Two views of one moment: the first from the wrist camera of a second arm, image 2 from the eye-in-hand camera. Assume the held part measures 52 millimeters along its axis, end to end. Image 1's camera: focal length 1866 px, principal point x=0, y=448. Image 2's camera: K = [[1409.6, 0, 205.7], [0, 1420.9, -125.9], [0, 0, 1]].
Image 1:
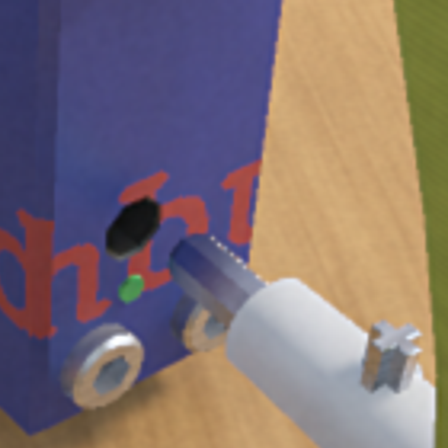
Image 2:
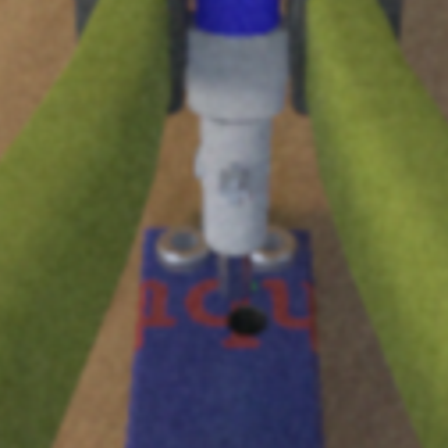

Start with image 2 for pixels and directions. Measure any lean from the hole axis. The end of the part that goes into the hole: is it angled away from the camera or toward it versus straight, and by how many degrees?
Toward the camera, 2°
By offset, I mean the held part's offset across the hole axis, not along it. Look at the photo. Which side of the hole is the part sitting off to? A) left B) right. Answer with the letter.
A
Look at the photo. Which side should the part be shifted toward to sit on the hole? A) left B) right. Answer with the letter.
B
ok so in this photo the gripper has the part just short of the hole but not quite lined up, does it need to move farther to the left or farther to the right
farther to the right
